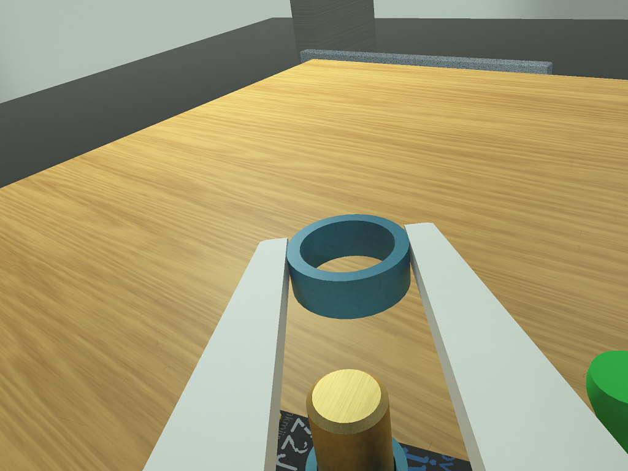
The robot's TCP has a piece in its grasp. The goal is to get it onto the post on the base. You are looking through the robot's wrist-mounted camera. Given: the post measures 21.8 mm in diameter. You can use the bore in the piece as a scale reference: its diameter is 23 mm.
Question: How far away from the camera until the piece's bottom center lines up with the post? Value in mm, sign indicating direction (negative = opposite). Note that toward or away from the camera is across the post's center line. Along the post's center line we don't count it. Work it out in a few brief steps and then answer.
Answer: Bottom at (351, 281), post at (346, 394)
Gap along the axis ≈ 28.0 mm
Pushed straight on, it lands at (360, 362)
Its miss has a component of 30.4 px away from the camera
Scale that way ≈ 2.77 px/mm
Offset = 30.4 / 2.77 = 11.0 mm
Answer: -11.0

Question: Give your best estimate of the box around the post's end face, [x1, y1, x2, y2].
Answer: [312, 369, 380, 422]

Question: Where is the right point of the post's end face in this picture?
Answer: (380, 390)

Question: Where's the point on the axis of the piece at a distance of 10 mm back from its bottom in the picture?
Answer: (347, 248)

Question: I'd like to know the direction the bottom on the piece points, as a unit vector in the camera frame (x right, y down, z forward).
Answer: [0.13, 0.85, 0.51]

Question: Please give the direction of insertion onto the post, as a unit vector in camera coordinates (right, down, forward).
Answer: [0.13, 0.85, 0.51]

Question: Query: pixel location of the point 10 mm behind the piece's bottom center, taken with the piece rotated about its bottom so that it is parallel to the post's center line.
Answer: (347, 248)
